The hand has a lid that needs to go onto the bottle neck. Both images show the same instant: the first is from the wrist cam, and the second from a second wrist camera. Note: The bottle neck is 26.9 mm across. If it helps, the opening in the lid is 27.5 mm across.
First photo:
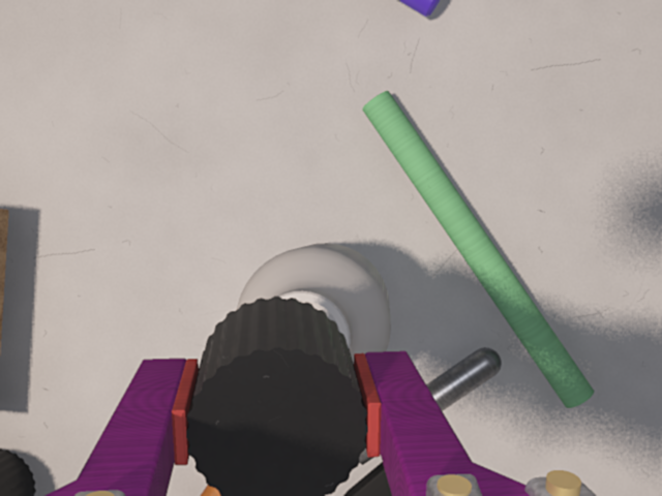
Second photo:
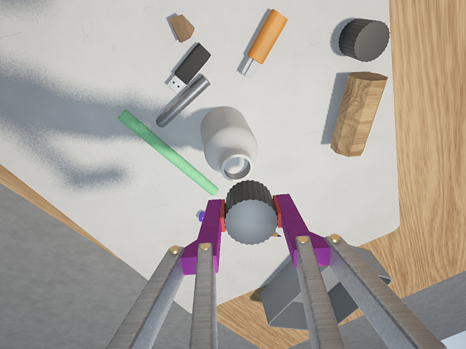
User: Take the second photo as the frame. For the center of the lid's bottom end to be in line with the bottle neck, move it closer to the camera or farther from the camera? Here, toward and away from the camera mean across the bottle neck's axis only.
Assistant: Closer
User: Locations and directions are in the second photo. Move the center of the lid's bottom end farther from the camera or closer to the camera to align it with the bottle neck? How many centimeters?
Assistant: Closer, 0.1 cm
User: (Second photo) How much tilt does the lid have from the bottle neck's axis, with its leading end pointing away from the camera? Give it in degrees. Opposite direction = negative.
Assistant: 14.5
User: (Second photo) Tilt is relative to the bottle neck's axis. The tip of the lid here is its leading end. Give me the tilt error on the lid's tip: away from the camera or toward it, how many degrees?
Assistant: Away from the camera, 14.5°
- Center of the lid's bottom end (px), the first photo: [276, 367]
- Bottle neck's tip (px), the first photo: [301, 340]
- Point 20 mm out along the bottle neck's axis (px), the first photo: [291, 354]
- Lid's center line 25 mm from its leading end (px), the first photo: [277, 425]
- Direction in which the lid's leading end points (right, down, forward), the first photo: [-0.08, -0.25, 0.96]
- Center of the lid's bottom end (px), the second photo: [248, 200]
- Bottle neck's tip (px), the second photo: [237, 168]
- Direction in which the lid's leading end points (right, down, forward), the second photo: [0.00, -0.39, 0.92]
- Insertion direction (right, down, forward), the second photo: [-0.18, -0.56, 0.81]
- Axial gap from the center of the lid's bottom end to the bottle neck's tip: 4.0 cm
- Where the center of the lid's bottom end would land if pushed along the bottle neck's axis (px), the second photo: [238, 169]
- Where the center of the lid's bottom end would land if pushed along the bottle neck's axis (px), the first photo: [299, 337]
